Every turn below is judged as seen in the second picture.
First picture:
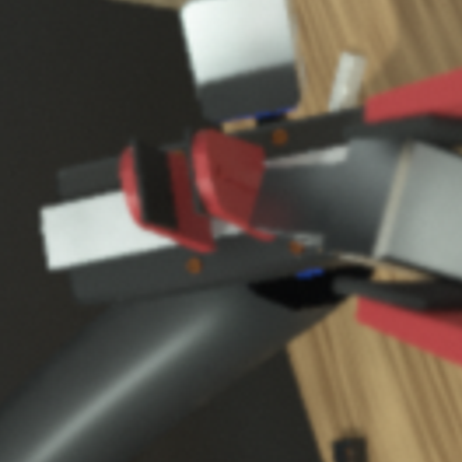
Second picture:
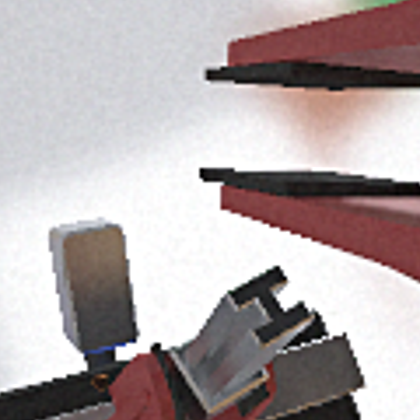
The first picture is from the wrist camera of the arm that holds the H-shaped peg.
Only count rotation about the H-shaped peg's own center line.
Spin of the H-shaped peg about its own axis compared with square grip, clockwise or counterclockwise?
counterclockwise
